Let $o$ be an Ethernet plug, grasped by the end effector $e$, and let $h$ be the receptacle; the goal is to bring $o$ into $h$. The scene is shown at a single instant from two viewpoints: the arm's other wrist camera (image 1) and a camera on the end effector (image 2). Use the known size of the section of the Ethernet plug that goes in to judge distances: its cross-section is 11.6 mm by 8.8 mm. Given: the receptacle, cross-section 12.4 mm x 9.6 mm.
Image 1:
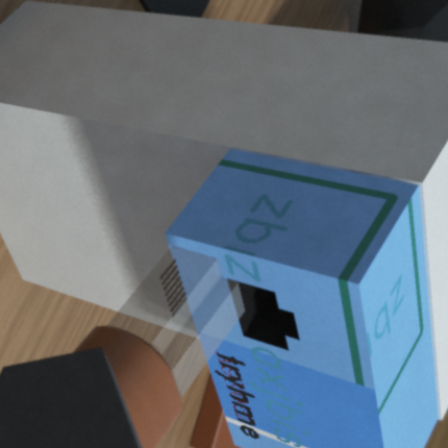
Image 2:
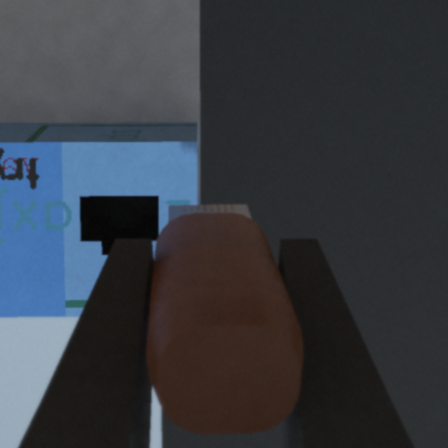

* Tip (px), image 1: [204, 283]
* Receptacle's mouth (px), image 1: [258, 315]
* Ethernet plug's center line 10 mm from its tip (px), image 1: [161, 339]
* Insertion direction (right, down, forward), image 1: [0.56, -0.67, 0.49]
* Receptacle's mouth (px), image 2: [119, 218]
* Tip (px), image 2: [207, 226]
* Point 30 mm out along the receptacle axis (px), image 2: [97, 284]
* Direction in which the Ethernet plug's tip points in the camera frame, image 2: [-0.04, -0.11, 0.99]
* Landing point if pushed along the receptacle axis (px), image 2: [207, 212]
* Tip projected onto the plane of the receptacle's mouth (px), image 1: [233, 243]

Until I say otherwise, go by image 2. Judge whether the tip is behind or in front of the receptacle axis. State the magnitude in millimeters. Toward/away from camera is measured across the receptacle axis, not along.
3 mm in front

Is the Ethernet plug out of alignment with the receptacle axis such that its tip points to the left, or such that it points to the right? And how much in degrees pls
1.2 degrees left

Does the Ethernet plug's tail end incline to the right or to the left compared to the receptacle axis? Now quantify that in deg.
1.2 degrees right

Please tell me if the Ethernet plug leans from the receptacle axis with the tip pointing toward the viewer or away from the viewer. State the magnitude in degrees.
1.5 degrees away

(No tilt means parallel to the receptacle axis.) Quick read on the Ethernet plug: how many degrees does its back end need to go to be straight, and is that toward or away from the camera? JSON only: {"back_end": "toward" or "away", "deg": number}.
{"back_end": "away", "deg": 1.5}

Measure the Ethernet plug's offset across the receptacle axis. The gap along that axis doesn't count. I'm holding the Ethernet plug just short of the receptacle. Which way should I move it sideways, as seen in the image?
Left.
